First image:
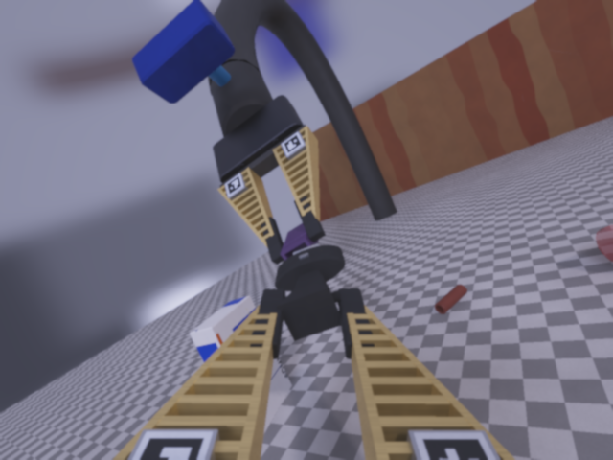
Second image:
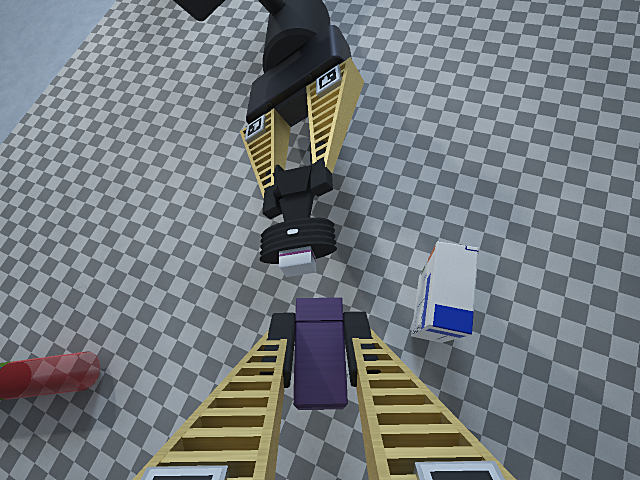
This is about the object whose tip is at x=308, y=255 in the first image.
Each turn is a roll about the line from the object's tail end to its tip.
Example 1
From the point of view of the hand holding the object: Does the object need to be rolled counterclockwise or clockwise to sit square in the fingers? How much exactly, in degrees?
clockwise, 21.3°

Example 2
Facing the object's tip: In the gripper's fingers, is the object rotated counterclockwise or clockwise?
clockwise
